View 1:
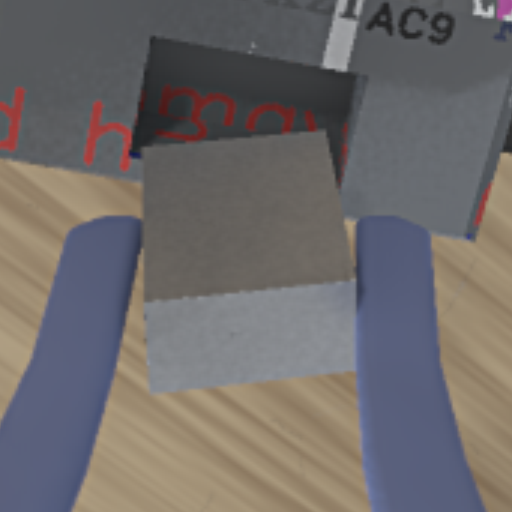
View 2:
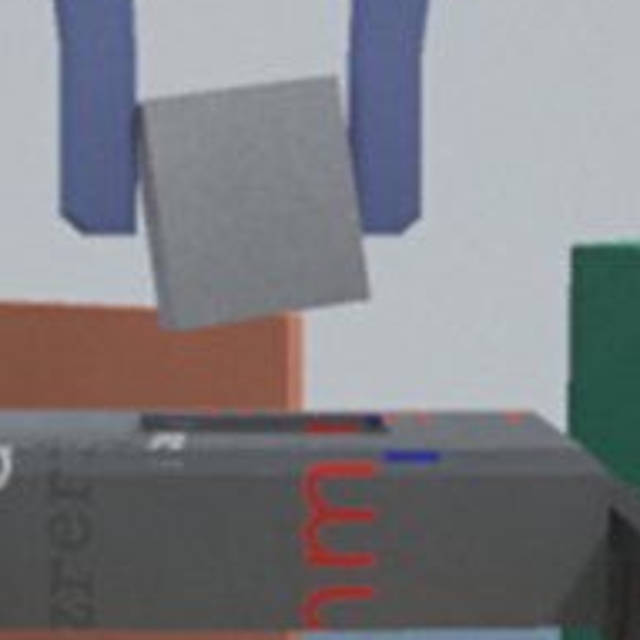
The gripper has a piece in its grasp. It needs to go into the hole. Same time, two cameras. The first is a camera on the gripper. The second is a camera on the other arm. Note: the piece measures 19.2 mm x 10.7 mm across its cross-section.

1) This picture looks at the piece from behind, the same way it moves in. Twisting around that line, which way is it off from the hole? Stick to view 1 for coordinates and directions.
Counterclockwise.
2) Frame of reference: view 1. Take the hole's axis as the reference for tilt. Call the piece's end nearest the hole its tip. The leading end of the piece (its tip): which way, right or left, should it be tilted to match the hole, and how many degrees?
Right, 8°
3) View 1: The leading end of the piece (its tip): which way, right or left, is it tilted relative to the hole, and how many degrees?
Left, 8°
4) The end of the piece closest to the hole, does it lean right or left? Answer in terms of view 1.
It leans left.
